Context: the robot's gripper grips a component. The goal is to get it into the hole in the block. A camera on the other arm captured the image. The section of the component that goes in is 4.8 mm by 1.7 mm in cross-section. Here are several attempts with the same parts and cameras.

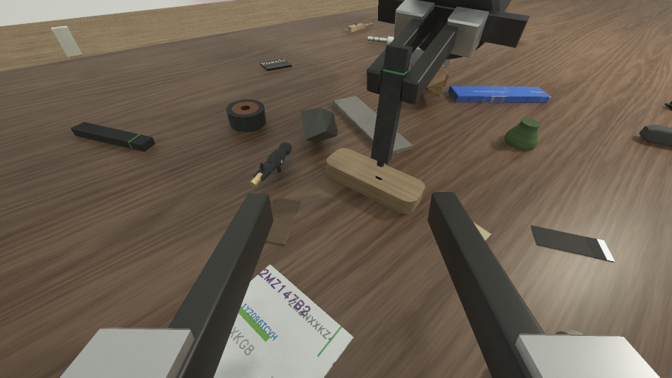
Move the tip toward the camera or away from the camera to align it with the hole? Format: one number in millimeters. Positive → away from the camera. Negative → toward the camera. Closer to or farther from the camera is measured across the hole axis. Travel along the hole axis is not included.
-0.6
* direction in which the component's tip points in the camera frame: [-0.04, 0.78, 0.63]

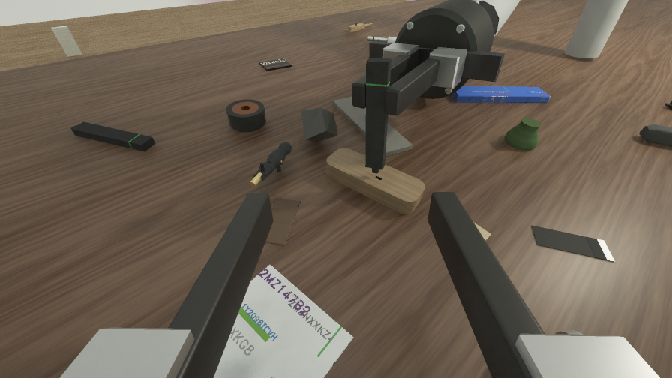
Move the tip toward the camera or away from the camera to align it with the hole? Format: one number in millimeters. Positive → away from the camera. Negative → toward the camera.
-1.0
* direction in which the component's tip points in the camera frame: [0.06, 0.77, 0.64]

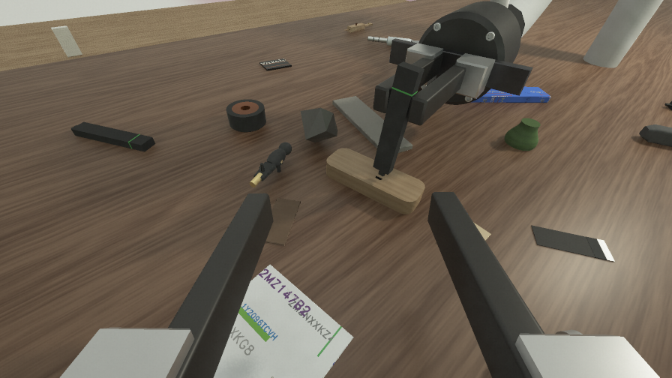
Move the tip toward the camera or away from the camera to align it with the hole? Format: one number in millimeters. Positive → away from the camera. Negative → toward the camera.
0.4
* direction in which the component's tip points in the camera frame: [-0.09, 0.70, 0.71]

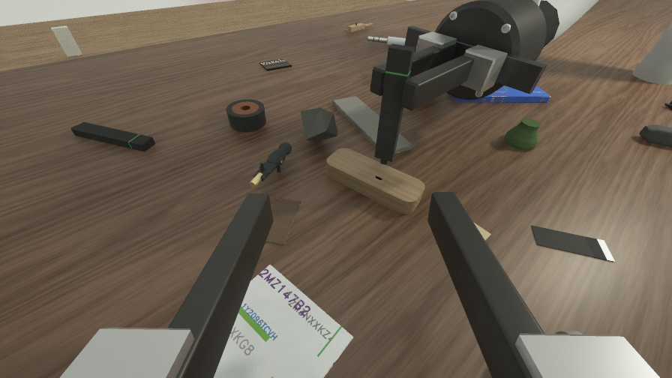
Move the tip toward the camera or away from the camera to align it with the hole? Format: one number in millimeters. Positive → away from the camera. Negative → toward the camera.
-3.1
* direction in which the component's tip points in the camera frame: [-0.01, 0.73, 0.69]

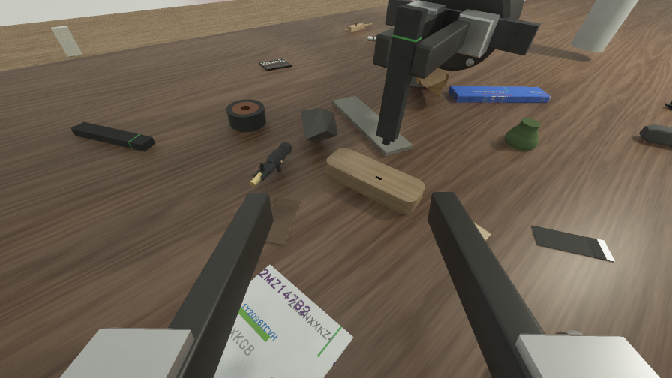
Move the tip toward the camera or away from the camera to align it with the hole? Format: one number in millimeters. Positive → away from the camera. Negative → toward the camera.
0.0
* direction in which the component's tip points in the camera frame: [-0.05, 0.72, 0.69]
